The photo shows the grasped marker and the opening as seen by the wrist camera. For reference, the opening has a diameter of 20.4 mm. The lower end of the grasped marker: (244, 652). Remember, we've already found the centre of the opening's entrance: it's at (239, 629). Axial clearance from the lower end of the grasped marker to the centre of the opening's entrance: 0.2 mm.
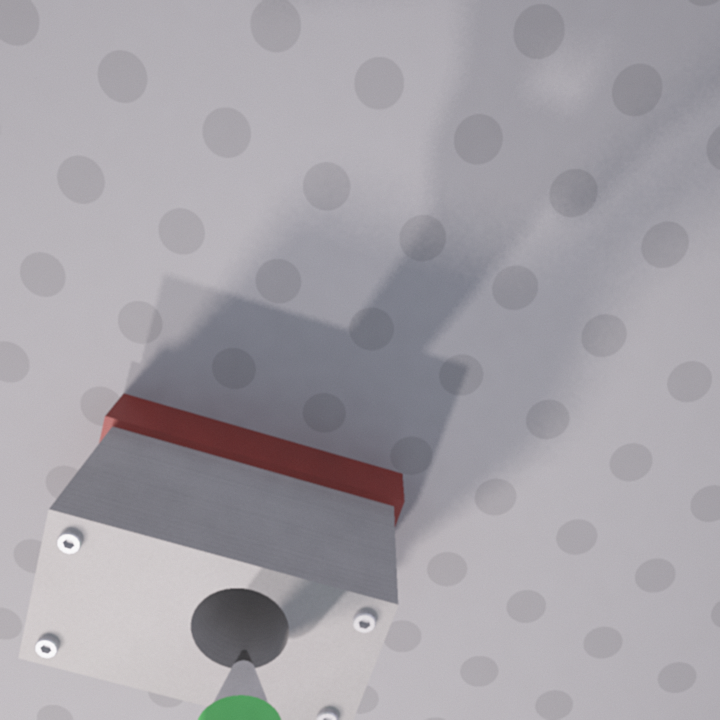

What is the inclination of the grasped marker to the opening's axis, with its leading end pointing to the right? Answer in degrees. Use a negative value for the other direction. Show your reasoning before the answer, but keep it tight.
Leading end at (244, 652)
10 mm back along its center line: (241, 688)
If it were straight, that would be at (236, 688)
The difference has a component of 5.6 px to the right
At about 5.1 px/mm, that's 5.6 / 5.1 = 1.1 mm
Its back end leans asin(1.1 / 10) = 6° that way, so its leading end points to the left
So: -6

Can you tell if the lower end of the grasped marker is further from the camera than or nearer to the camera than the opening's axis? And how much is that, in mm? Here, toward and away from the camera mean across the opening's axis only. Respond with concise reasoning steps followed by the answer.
Leading end at (244, 652), opening at (239, 629)
Gap along the axis ≈ 0.2 mm
Pushed straight in, it lands at (244, 651)
Its miss has a component of 20.9 px further from the camera
Scale that way ≈ 3.94 px/mm
Offset = 20.9 / 3.94 = 5.3 mm
So: further, 5.3 mm

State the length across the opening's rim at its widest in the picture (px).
99 px

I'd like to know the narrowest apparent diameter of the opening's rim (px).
81 px

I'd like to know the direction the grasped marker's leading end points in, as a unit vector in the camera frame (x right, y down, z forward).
[-0.09, -0.34, 0.94]

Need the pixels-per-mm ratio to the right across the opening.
4.9

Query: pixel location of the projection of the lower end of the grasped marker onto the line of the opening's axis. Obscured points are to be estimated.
(239, 630)
